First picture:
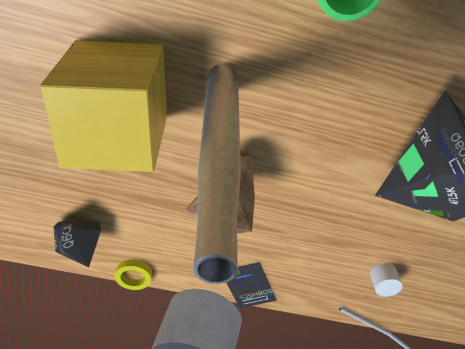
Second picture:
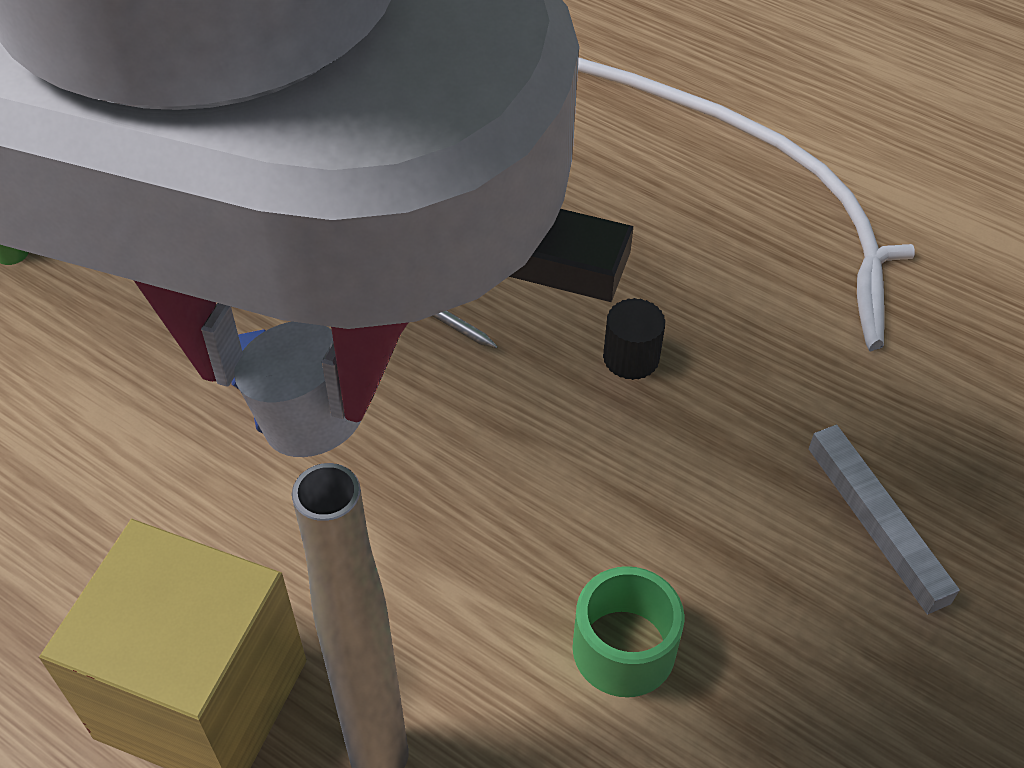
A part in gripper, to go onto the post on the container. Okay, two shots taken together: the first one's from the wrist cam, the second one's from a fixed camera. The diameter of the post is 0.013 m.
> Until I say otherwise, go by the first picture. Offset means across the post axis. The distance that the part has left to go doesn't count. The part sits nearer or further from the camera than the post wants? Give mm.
Nearer, 3.9 mm.
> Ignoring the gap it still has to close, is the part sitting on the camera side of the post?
Yes
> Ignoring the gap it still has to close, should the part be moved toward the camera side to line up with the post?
No
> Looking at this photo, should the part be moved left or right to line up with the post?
It should be moved right.
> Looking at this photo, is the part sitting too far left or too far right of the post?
It's sitting too far left.
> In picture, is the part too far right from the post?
No
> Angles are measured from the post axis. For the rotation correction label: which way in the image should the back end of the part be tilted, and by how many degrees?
Right, 12°
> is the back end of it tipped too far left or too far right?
left
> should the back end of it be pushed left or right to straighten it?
right
